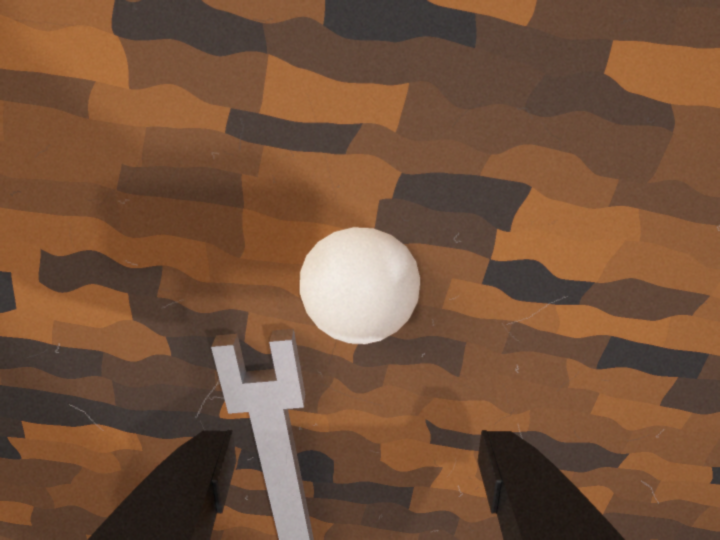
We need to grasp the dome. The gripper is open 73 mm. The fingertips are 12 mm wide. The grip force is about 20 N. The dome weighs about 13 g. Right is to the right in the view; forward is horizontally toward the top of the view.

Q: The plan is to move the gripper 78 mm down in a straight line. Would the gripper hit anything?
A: Yes.
